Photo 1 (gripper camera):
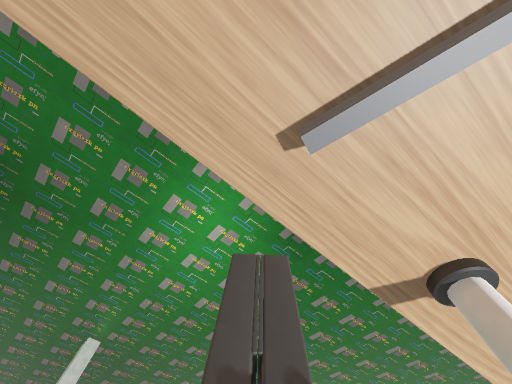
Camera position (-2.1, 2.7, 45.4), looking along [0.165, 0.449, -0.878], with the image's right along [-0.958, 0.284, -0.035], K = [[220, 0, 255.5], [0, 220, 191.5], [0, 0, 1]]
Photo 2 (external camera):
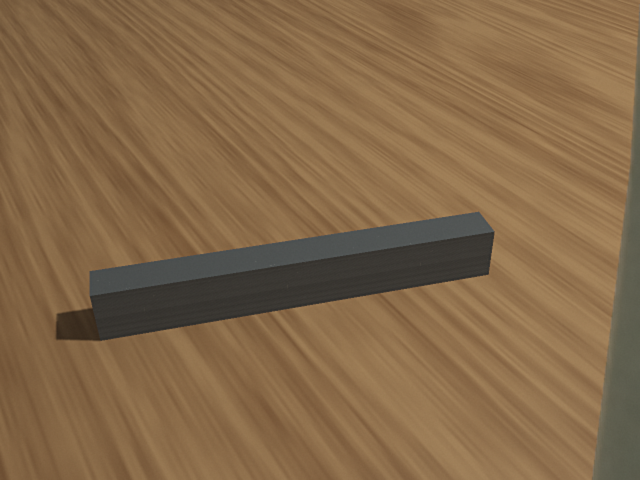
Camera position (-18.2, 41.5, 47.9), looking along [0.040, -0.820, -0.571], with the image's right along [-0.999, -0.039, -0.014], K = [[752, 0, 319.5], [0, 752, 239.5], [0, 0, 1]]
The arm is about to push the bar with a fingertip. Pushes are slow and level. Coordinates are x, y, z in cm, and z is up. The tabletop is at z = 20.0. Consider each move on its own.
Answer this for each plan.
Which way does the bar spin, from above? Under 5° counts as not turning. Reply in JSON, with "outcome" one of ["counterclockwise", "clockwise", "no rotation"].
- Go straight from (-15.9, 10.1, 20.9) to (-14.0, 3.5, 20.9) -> {"outcome": "clockwise"}
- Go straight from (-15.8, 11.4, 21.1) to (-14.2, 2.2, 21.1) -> {"outcome": "clockwise"}
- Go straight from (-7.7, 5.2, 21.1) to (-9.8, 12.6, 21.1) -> {"outcome": "counterclockwise"}
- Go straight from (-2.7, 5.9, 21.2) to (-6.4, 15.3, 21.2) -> {"outcome": "counterclockwise"}
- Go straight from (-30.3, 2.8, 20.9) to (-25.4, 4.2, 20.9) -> {"outcome": "no rotation"}
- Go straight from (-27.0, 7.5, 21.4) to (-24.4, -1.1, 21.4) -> {"outcome": "counterclockwise"}
